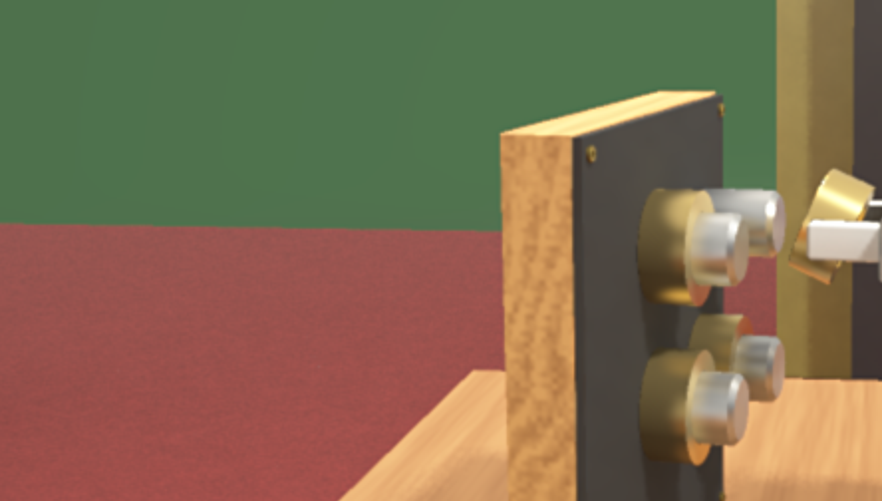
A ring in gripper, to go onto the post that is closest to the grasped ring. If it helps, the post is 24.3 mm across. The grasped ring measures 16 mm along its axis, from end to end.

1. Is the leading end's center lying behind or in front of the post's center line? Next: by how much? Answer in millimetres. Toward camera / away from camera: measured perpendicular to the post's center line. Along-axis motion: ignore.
Unclear from this view: probably between 7.0 mm in front and 7.0 mm behind. I'd look again from closer, or from another side.

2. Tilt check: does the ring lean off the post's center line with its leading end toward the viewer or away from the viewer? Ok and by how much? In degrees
6° toward

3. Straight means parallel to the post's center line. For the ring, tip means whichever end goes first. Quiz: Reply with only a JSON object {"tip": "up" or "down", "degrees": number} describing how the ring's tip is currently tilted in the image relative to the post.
{"tip": "up", "degrees": 23}

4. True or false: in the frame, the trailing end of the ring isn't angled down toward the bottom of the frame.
False

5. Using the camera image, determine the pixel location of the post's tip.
(779, 224)

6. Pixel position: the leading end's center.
(811, 216)

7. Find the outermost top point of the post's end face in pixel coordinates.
(780, 196)

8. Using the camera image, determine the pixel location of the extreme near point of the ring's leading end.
(804, 218)

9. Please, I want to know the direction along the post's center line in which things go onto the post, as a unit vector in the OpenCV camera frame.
[-0.96, -0.03, 0.28]

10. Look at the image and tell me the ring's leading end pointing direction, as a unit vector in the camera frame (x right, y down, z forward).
[-0.89, -0.42, 0.17]

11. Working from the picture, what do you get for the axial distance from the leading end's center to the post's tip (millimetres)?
12.3

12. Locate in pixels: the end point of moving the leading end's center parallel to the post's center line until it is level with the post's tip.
(777, 215)
